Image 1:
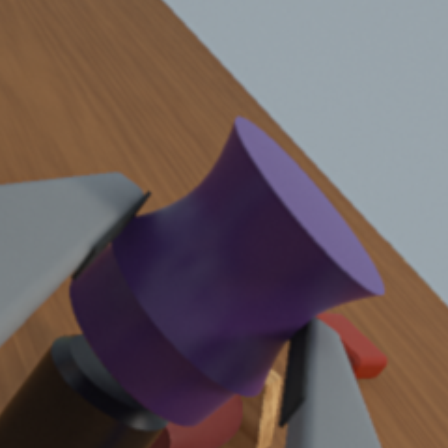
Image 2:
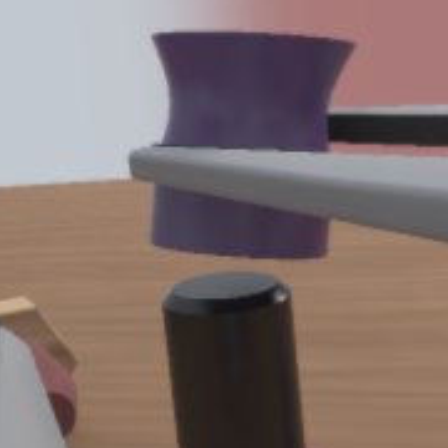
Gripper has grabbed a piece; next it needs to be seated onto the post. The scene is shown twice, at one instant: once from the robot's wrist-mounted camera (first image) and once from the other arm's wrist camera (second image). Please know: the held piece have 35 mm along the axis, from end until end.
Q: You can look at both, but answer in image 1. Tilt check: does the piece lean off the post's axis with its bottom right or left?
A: Left
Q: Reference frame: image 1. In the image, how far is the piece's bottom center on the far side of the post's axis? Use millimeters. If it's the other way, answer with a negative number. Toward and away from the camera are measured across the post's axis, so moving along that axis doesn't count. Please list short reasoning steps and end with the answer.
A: Image 1: bottom at (139, 348), post at (119, 371)
Image 2: bottom at (237, 249), post at (224, 284)
Let g be the gap along the axis, d the offset away from image 1's camera, and s the offset to the right in image 1
s ≈ 0.2 mm
In image 1 it looks 4.5 mm out along the axis: 0.92 g + 0.39 d = 4.5
In image 2 it looks 2.8 mm across the axis (right is positive): -0.61 d + 0.8 s = 2.8
Solving: g = 6.7 mm, d = -4.3 mm
Final answer: -4.3
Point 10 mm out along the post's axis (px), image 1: (156, 323)
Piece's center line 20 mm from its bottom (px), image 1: (237, 266)
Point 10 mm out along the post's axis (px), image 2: (218, 227)
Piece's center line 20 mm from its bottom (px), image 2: (246, 129)
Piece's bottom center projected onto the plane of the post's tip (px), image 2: (241, 288)
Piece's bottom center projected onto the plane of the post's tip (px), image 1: (113, 381)
